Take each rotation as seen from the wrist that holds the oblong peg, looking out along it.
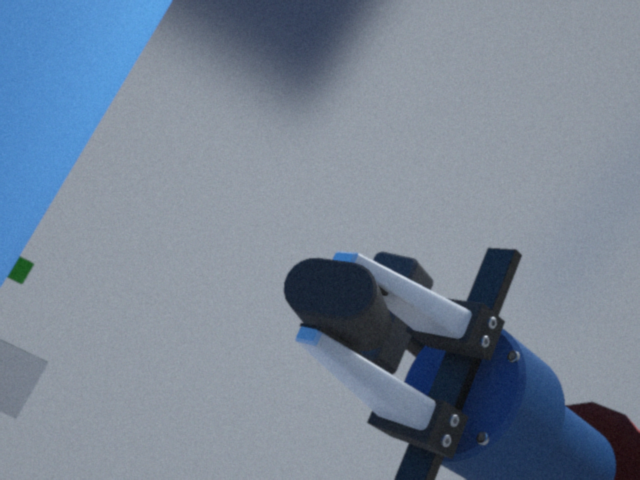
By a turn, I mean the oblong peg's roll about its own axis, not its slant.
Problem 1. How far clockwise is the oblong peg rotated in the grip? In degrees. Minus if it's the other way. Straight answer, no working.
+12
